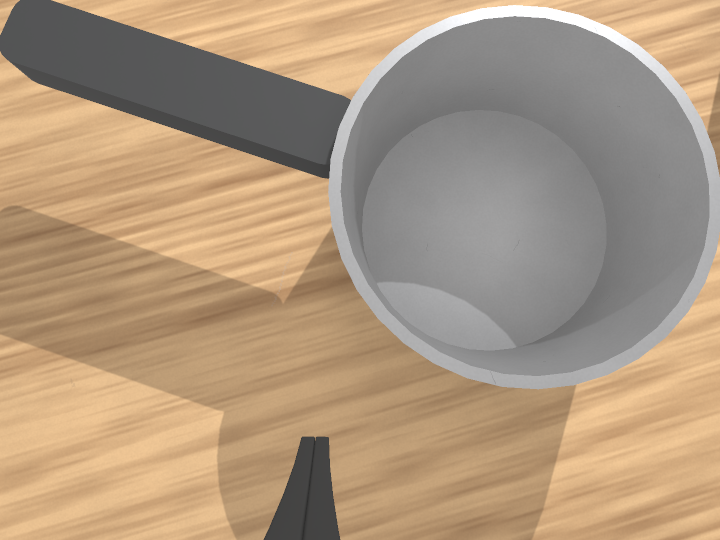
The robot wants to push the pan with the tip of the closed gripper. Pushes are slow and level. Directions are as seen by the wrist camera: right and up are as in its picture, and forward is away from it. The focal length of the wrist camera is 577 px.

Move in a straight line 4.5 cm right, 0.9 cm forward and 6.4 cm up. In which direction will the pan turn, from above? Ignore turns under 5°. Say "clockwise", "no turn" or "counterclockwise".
no turn

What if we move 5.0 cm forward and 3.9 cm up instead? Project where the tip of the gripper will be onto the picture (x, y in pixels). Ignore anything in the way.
(326, 304)

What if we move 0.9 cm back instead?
(313, 468)

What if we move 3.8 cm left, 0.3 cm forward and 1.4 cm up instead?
(180, 404)

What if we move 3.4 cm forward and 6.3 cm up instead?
(323, 233)

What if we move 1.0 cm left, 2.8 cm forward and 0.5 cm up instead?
(290, 415)
